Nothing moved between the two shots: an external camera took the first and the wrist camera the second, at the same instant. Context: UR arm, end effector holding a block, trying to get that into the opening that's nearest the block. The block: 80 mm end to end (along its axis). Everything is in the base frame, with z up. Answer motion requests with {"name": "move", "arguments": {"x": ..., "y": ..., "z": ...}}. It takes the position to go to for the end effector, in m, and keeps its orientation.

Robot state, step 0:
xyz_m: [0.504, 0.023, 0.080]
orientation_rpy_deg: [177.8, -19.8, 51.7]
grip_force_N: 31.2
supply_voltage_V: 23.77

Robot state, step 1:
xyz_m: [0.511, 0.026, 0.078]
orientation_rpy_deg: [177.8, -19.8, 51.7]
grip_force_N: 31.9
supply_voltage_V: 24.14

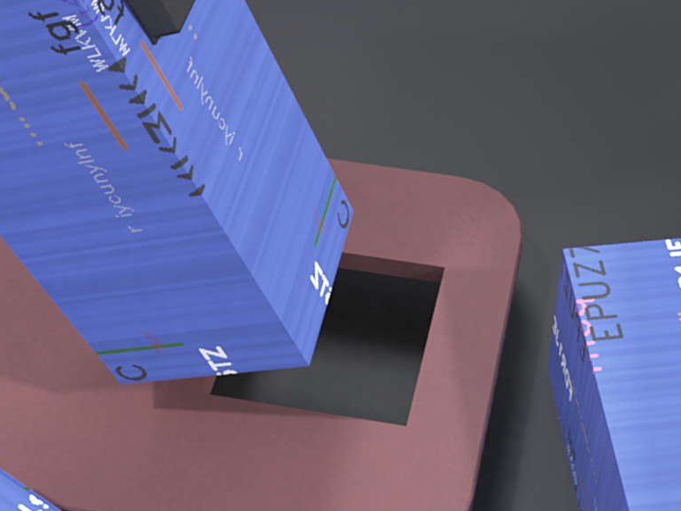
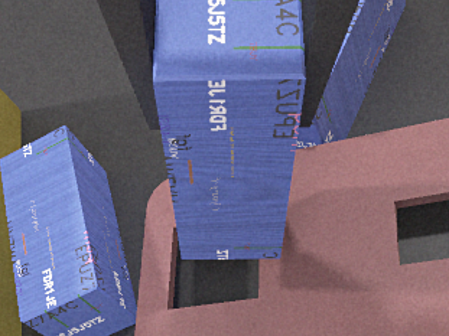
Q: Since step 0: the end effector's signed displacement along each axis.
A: [0.007, 0.003, -0.002]
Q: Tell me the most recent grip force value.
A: 31.9 N
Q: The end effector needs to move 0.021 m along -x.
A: {"name": "move", "arguments": {"x": 0.490, "y": 0.026, "z": 0.078}}
